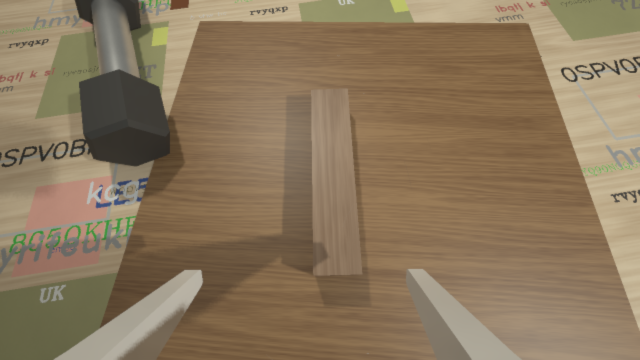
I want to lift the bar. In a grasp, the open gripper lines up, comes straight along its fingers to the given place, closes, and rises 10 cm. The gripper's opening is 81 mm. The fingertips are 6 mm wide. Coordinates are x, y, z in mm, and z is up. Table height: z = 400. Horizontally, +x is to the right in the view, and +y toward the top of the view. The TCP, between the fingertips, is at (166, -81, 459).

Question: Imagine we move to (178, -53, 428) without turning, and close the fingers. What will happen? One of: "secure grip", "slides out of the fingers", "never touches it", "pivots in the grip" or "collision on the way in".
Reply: never touches it

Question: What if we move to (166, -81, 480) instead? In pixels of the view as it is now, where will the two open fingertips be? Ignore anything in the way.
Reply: (172, 274) and (425, 273)

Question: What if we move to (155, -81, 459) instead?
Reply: (173, 276) and (376, 275)

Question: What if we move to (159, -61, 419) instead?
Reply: (227, 240) and (368, 239)

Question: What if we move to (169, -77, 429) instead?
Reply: (234, 268) and (392, 267)
